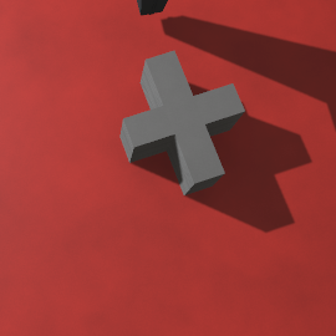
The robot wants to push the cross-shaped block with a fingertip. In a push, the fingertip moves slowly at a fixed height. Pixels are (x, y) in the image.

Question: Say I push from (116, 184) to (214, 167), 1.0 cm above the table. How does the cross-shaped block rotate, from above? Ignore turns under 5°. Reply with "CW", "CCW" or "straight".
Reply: CCW
